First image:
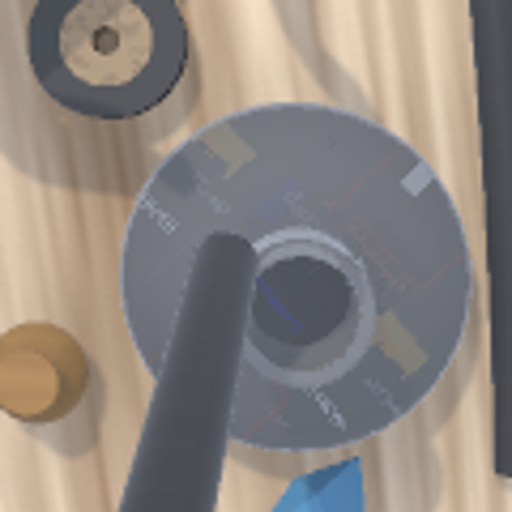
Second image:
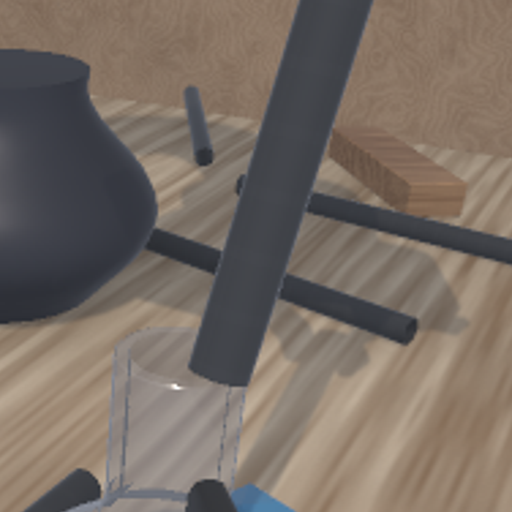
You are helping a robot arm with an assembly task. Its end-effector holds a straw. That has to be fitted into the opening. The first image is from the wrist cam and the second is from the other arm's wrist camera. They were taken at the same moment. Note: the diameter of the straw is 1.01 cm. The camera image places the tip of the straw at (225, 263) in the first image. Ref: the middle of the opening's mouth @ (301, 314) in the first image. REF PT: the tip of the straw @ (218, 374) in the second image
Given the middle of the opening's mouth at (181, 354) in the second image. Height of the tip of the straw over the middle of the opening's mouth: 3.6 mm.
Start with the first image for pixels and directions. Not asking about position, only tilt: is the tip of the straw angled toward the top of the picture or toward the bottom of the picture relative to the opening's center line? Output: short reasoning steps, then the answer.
Tip at (225, 263)
50 mm back along its center line: (190, 412)
If it were straight, that would be at (211, 297)
The difference has a component of 117.8 px toward the bottom of the picture
At about 8.37 px/mm, that's 117.8 / 8.37 = 14.1 mm
Its rear end leans asin(14.1 / 50) = 16° that way, so its tip points toward the top of the picture
Answer: up

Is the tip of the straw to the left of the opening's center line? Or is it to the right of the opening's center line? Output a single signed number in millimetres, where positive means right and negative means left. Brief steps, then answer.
Tip at (225, 263), opening at (301, 314)
Gap along the axis ≈ 3.6 mm
Pushed straight in, it lands at (226, 261)
Its miss has a component of 77.1 px left
Scale that way ≈ 6.52 px/mm
Offset = 77.1 / 6.52 = 11.8 mm
Answer: -11.8

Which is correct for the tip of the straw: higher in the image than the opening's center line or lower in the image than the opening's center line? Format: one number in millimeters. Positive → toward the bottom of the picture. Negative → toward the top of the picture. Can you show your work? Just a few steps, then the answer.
Tip at (225, 263), opening at (301, 314)
Gap along the axis ≈ 3.6 mm
Pushed straight in, it lands at (226, 261)
Its miss has a component of 49.4 px toward the top of the picture
Scale that way ≈ 6.48 px/mm
Offset = 49.4 / 6.48 = 7.6 mm
Answer: -7.6

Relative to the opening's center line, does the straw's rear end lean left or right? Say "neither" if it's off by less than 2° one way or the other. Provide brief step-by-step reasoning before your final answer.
Tip at (225, 263)
50 mm back along its center line: (190, 412)
If it were straight, that would be at (211, 297)
The difference has a component of 18.2 px left
At about 8.46 px/mm, that's 18.2 / 8.46 = 2.2 mm
Its rear end leans asin(2.2 / 50) = 3° that way, so its tip points right
Answer: left
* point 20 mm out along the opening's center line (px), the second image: (191, 246)
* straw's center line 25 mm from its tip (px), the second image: (266, 222)
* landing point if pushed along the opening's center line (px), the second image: (216, 394)

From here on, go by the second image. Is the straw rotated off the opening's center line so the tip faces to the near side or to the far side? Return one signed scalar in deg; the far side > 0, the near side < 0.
-13

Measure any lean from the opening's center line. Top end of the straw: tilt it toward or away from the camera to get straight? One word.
toward
